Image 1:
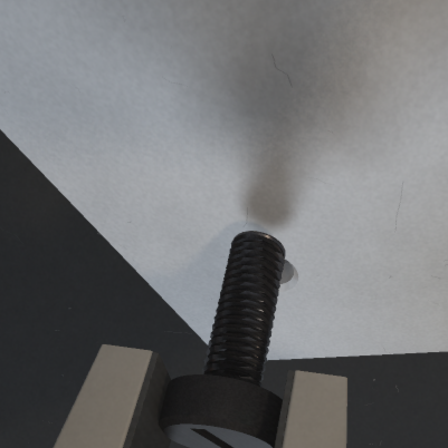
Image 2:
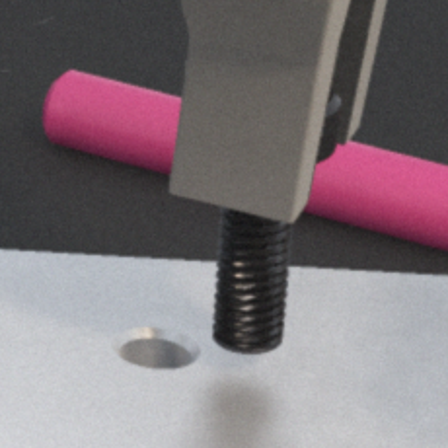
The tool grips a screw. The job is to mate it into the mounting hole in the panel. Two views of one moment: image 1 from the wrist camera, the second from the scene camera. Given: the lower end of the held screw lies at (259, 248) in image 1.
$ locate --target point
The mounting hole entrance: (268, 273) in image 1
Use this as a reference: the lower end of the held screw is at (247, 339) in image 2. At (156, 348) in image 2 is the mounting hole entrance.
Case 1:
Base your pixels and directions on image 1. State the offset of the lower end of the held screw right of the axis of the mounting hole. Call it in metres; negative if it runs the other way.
-0.003
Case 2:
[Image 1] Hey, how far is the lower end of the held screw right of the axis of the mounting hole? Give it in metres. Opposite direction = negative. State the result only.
-0.003
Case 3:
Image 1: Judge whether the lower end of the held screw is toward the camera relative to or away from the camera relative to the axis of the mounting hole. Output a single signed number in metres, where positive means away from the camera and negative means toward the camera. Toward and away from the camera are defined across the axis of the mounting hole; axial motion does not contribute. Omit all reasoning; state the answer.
-0.012
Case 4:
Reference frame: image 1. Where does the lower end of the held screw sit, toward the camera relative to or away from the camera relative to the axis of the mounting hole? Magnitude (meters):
Toward, 0.012 m
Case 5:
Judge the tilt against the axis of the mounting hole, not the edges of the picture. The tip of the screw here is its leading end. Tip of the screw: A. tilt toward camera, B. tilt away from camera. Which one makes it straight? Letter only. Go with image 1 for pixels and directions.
B
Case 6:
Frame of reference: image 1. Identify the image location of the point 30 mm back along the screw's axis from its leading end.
(226, 404)
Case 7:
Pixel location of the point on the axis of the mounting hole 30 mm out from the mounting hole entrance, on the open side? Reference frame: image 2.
(179, 151)
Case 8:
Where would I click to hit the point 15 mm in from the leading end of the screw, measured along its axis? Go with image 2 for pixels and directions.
(255, 240)
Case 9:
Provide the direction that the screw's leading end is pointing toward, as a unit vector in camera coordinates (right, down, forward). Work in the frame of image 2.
[0.02, 0.87, 0.49]
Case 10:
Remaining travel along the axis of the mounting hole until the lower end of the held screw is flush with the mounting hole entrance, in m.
0.004 m
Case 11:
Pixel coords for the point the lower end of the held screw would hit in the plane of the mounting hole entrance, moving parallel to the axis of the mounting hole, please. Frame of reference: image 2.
(243, 367)
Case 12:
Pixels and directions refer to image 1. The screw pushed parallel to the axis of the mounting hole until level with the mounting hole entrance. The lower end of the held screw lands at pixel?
(263, 228)
